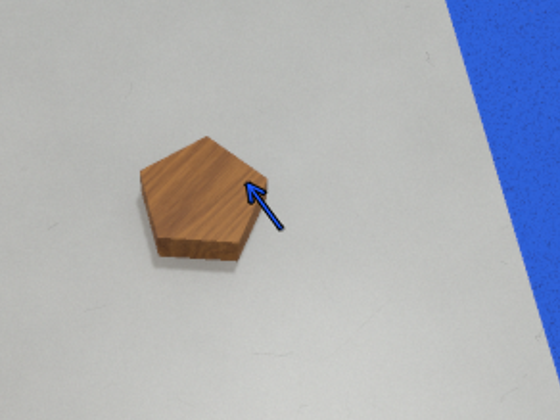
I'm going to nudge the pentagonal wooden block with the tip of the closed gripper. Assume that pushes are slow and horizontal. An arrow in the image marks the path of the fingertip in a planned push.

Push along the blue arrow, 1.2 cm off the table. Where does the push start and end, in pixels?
From (280, 227) to (248, 184)

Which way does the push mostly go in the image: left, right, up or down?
up

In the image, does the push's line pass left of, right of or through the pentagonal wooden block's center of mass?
Right of it

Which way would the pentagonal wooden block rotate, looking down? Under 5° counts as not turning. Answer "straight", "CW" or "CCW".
CCW
